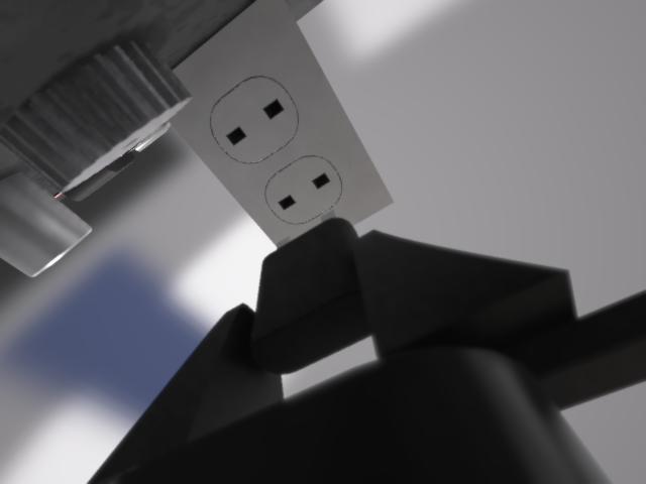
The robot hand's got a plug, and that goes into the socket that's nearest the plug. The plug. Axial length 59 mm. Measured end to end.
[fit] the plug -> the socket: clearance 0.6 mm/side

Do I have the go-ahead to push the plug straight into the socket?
Yes. It's lined up and straight, so slide it straight in.
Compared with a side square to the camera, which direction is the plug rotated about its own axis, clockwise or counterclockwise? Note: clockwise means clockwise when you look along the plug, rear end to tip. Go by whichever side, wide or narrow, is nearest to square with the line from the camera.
counterclockwise
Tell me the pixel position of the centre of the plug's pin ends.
(307, 229)
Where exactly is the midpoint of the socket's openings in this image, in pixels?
(303, 191)
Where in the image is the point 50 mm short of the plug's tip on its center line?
(315, 314)
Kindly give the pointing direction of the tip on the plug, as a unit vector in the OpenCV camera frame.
[-0.08, -0.52, 0.85]
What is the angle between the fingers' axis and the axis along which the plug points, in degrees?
2.0 degrees
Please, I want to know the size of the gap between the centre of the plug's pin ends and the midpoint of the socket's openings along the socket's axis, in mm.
42.4 mm
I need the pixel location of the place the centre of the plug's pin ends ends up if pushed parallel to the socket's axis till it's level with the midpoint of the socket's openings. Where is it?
(303, 191)
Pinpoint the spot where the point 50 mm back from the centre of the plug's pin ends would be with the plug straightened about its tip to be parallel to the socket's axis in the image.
(315, 314)
